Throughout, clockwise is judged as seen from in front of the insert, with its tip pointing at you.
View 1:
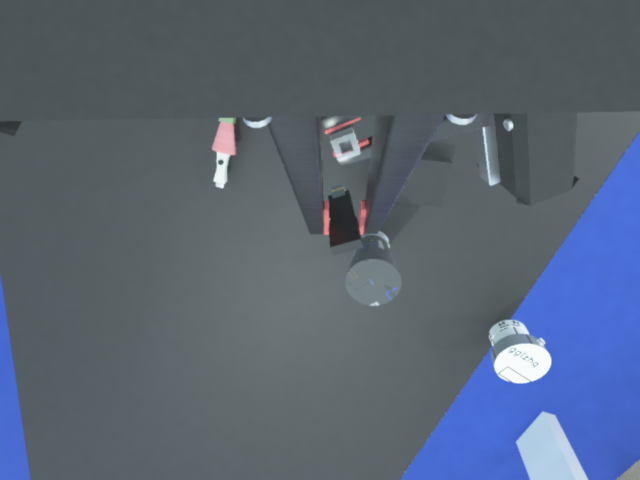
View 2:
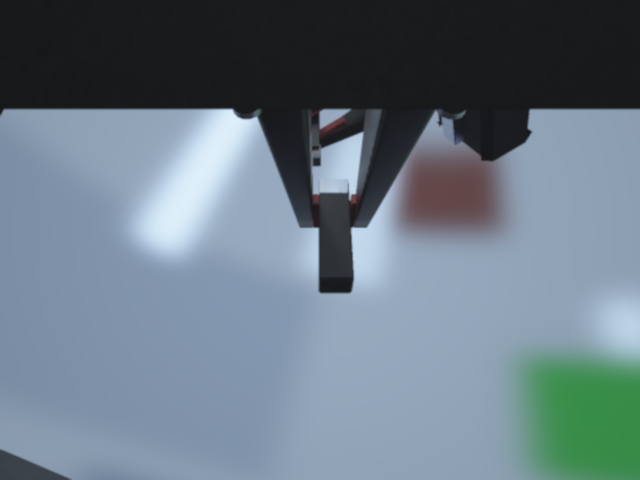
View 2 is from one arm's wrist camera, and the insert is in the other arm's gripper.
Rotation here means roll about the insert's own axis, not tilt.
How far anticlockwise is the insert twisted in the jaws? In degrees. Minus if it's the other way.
-17
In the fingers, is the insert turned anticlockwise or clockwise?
Clockwise
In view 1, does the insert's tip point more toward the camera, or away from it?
Away
